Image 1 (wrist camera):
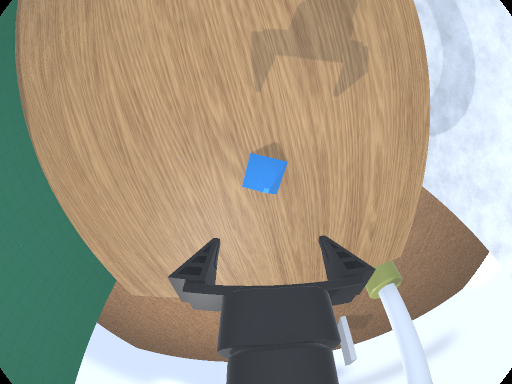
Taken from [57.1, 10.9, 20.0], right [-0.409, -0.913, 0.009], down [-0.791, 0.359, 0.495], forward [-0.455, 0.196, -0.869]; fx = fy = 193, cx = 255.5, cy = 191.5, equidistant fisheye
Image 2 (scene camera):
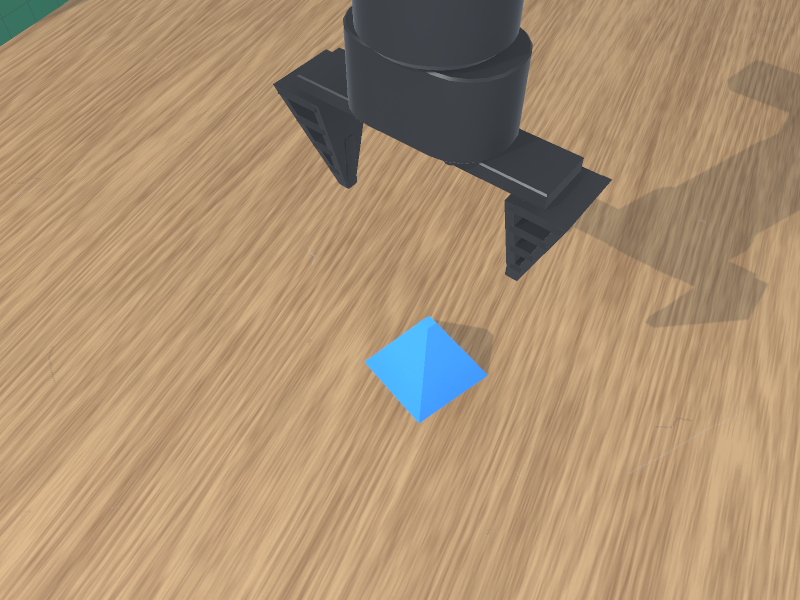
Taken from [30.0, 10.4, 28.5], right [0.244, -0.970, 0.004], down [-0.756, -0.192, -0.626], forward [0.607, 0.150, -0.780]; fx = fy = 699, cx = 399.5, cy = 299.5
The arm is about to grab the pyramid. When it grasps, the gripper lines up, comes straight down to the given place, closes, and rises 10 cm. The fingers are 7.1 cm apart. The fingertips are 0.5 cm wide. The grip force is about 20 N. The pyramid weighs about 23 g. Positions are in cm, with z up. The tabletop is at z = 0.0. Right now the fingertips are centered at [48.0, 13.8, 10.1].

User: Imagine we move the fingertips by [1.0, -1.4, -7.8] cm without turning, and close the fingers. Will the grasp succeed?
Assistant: No.
